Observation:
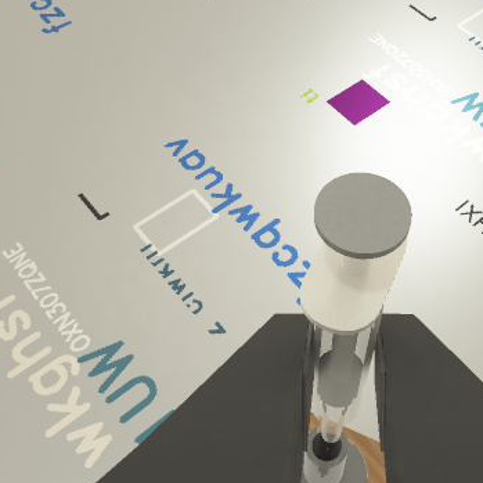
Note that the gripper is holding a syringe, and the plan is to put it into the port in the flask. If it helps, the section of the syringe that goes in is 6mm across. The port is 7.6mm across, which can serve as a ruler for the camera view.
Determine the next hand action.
Move the syringe 0.7 mm left and 3.0 mm toward the camera. Then guide it straight in.

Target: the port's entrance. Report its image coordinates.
[326, 445]

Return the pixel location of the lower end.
[331, 433]

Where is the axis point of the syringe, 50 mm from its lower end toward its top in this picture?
[342, 353]

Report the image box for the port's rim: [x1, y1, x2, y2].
[311, 430, 341, 461]

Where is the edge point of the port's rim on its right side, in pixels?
[341, 447]

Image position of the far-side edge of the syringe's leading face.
[332, 424]

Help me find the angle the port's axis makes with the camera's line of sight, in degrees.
16.7°

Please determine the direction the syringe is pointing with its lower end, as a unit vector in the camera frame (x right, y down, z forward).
[-0.07, 0.62, 0.78]

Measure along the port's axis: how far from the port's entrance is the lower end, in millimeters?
0.2 mm

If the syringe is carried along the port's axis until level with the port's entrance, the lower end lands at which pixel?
[331, 433]
